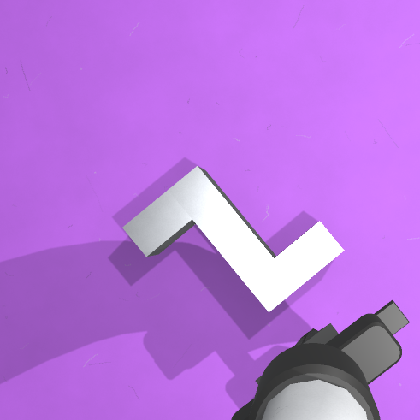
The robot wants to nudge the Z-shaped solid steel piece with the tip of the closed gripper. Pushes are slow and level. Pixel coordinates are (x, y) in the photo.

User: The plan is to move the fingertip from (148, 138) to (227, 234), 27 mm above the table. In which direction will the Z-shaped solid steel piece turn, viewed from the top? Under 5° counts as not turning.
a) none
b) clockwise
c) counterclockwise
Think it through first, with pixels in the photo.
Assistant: In the photo, it goes mostly down.
The center of mass is at (236, 238).
The push's line passes through the center of mass.
Pushing down, through the center of mass, slides it with almost no turn.
Answer: a
